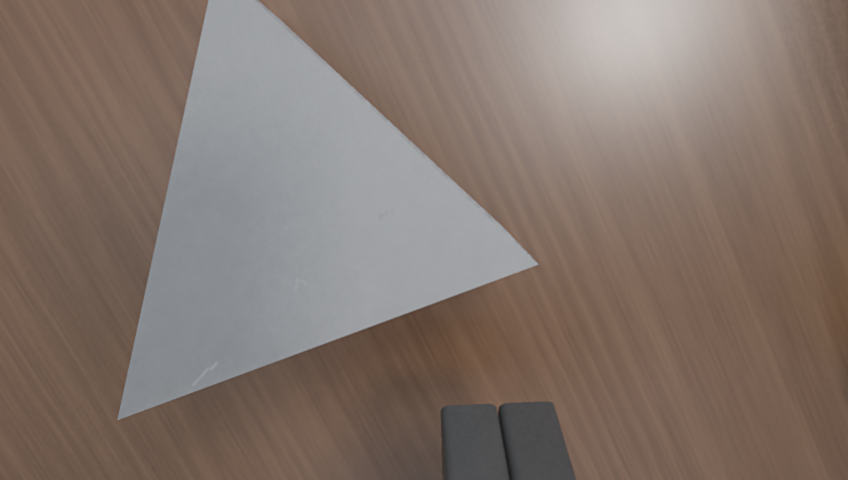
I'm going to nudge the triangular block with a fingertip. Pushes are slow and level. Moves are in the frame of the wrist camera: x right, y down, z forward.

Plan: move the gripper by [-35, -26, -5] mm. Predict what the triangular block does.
It slides, and turns clockwise by about 20° (seen from above).

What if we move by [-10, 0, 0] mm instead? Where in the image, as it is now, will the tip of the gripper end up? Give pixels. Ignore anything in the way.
[427, 451]
